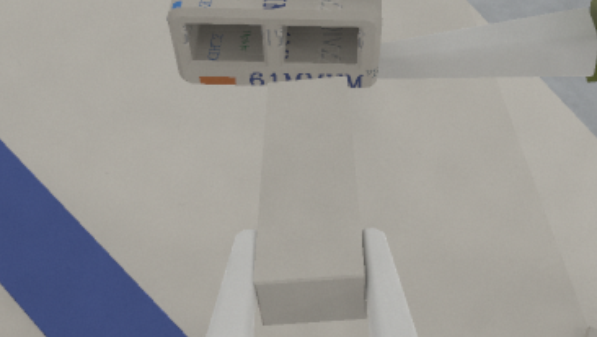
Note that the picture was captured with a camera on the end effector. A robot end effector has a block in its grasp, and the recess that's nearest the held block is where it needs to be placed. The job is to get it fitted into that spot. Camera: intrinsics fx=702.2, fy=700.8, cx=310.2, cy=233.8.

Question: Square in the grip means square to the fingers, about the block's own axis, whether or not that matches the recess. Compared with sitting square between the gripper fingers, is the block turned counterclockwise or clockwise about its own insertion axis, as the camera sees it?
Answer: Counterclockwise

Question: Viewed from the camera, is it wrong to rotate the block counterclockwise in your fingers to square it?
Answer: Yes

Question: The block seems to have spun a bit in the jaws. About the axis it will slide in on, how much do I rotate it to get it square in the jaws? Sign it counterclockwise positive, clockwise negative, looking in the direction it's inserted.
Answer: -5°

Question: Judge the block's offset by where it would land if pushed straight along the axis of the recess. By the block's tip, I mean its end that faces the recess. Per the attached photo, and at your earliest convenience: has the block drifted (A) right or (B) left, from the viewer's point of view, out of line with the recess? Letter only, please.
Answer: B

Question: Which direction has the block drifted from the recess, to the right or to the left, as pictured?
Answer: It has drifted to the left.

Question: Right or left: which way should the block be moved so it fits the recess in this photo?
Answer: right

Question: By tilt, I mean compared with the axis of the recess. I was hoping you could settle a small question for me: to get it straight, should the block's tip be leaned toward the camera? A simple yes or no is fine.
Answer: Yes

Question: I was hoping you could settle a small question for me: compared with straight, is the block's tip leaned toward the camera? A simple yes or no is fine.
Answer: No

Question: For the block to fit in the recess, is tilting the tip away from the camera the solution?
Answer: No

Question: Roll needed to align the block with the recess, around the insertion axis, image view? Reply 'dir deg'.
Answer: cw 5

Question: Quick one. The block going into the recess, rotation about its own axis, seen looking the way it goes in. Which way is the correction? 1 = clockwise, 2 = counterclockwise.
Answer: 1

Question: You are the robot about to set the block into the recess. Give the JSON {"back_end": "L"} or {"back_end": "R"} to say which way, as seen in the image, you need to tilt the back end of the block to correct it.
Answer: {"back_end": "L"}

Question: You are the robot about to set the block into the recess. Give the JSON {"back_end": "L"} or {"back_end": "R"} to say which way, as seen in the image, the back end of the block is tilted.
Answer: {"back_end": "R"}

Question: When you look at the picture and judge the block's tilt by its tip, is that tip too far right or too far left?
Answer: The tip is too far left.
